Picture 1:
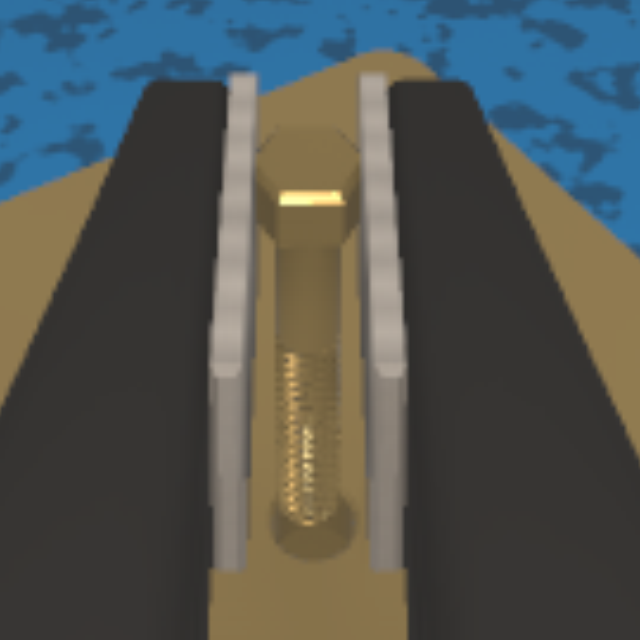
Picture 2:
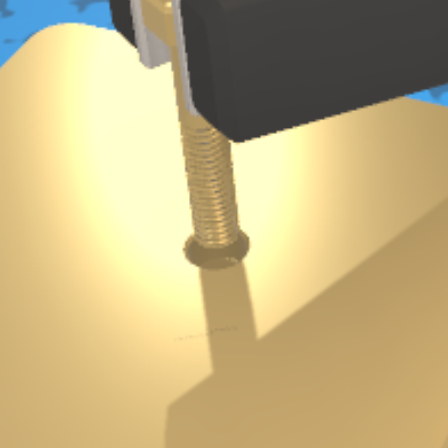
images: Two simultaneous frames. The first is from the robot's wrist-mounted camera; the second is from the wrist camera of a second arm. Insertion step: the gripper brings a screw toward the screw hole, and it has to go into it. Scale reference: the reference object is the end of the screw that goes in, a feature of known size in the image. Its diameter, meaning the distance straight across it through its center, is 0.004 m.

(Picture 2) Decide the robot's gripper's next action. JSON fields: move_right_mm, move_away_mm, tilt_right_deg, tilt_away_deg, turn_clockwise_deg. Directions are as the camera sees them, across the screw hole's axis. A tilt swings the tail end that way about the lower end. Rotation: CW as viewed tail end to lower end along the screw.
{"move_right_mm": -0.1, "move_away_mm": 0.3, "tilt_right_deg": 0, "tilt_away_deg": 0, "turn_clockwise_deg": 0}
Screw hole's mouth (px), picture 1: [313, 518]
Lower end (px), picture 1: [308, 496]
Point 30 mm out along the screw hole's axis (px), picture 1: [314, 105]
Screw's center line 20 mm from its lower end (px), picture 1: [308, 229]
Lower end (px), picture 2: [217, 234]
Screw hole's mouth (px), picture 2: [216, 246]
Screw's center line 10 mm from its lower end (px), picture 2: [205, 140]
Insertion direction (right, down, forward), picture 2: [0.05, 0.77, 0.63]
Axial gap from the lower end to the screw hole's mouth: 1.7 mm
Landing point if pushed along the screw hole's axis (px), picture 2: [218, 248]
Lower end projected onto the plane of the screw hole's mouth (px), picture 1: [308, 518]
